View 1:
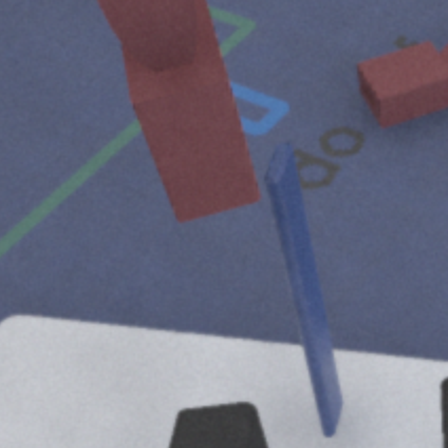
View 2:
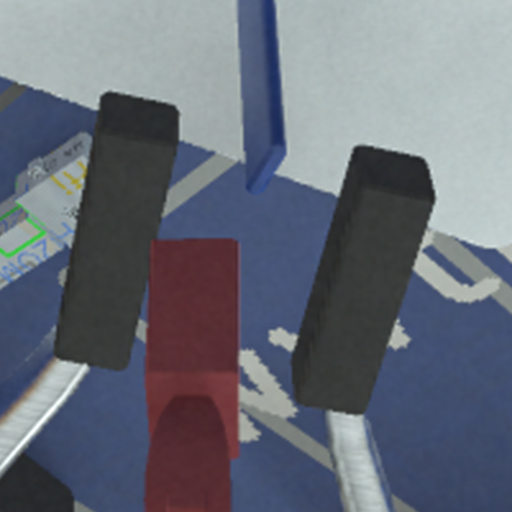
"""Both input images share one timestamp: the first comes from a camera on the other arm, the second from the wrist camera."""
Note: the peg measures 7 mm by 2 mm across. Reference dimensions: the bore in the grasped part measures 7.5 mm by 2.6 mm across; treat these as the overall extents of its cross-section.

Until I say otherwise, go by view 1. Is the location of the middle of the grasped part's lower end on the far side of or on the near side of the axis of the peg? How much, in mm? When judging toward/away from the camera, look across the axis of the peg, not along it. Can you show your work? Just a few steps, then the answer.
View 1: leading end at (209, 167), peg at (277, 160)
View 2: leading end at (196, 283), peg at (266, 173)
Let g be the gap along the axis, d the offset away from view 1's camera, and s the offset to the right in view 1
s ≈ -7.4 mm
In view 1 it looks 0.8 mm out along the axis: 0.74 g + 0.68 d + 0.03 s = 0.8
In view 2 it looks 10.6 mm out along the axis: 0.65 g - 0.76 d + 0.05 s = 10.6
Solving: g = 8.2 mm, d = -7.4 mm
Final answer: Near side, 7.4 mm

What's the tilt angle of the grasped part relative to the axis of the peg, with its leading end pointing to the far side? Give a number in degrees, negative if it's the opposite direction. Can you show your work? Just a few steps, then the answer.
If it were straight, the grasped part would be seen about 48° from end-on
It's seen about 44° from end-on
Its tail end leans 48 - 44 = 4° to the near side, so its leading end points to the far side
Final answer: 4

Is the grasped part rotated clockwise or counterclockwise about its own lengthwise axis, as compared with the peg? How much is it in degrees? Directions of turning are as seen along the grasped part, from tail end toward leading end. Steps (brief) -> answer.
Across its leading end, its midline runs from (169, 178) to (250, 156)
Matched to the peg, that would run from (170, 164) to (249, 170)
So it's rolled about 26° counterclockwise
Final answer: Counterclockwise, 26 degrees

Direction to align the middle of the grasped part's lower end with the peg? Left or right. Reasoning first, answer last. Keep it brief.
Leading end at (209, 167), peg at (277, 160)
Gap along the axis ≈ 8.1 mm
Pushed straight on, it lands at (224, 219)
Its miss has a component of 65.9 px left
Scale that way ≈ 8.91 px/mm
Offset = 65.9 / 8.91 = 7.4 mm
Final answer: Right

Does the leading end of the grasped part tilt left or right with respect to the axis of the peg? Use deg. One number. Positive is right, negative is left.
2
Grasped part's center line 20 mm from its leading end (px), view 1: (161, 23)
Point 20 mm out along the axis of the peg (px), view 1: (248, 21)
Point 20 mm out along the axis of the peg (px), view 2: (275, 313)
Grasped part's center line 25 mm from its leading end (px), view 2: (191, 482)
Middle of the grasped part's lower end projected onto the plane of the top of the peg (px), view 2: (195, 229)

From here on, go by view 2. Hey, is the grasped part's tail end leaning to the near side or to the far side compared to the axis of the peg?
Far side

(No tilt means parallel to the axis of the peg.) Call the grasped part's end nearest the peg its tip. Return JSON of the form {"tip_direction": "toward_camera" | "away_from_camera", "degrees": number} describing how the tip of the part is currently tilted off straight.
{"tip_direction": "toward_camera", "degrees": 4}
